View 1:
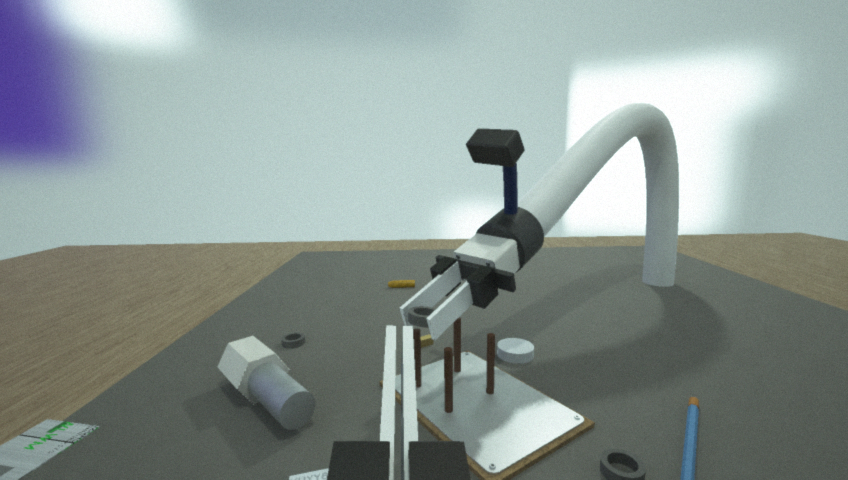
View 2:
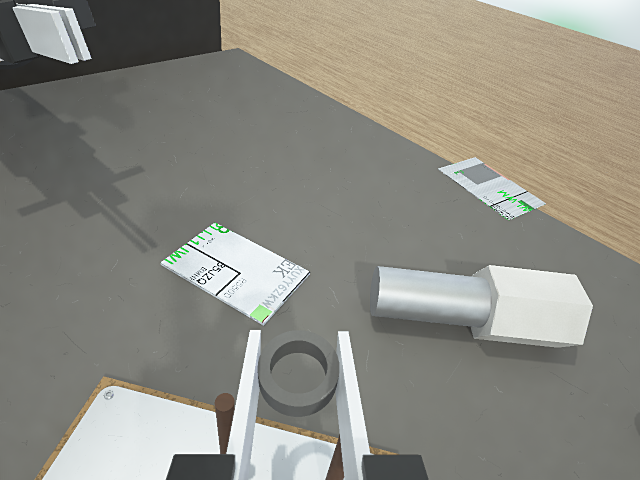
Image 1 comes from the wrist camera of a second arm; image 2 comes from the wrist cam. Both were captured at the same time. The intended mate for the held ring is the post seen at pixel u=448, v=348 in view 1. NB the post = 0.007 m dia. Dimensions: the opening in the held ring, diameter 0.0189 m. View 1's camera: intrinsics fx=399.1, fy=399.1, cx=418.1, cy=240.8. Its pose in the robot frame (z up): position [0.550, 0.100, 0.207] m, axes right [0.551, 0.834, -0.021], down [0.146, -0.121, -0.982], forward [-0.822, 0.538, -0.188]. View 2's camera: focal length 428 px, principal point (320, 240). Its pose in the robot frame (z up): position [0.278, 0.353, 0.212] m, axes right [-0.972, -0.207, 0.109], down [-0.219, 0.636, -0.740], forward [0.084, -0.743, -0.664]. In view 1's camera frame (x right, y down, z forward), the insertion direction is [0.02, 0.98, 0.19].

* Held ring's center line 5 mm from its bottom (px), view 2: (298, 370)
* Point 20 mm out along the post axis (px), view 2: (222, 372)
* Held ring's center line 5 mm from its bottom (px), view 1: (424, 315)
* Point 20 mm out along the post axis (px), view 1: (448, 325)
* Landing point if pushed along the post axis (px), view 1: (424, 340)
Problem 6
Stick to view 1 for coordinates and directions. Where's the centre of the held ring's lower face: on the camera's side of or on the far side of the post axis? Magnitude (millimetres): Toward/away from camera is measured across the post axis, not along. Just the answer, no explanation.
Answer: 16.1 mm to the far side
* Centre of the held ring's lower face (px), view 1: (423, 321)
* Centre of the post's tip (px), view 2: (224, 402)
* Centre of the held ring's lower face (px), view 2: (298, 377)
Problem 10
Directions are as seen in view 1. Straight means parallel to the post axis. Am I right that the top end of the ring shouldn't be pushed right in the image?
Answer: Yes
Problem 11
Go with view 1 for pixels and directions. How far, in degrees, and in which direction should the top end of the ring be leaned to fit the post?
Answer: 5° to the left
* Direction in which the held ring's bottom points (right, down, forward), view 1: [-0.07, 0.98, 0.17]
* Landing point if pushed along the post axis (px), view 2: (294, 401)
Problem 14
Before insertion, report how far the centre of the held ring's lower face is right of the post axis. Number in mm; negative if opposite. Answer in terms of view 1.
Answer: -19.8
